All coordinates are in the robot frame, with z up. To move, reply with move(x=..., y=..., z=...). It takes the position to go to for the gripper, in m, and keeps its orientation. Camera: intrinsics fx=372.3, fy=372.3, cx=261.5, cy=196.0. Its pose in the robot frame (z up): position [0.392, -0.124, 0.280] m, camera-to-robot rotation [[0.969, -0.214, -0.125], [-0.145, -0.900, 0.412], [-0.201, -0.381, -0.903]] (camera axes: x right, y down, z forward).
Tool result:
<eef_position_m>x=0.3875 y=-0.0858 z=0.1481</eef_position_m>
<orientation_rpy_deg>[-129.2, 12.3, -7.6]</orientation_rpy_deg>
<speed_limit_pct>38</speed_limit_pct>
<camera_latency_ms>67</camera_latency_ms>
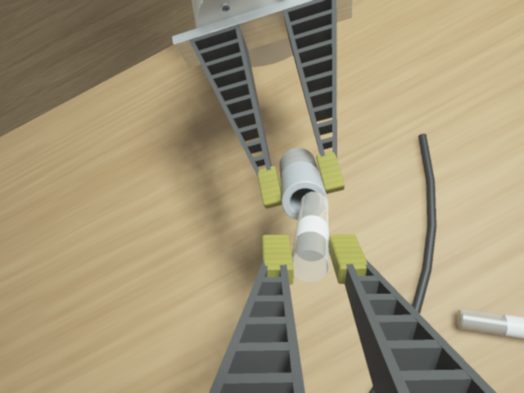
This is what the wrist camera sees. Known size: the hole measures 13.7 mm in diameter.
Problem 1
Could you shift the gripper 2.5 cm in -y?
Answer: move(x=0.3875, y=-0.1108, z=0.1481)
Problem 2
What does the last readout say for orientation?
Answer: [-129.2, 12.3, -7.6]
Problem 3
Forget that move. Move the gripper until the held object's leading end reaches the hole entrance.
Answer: move(x=0.3833, y=-0.0835, z=0.1471)
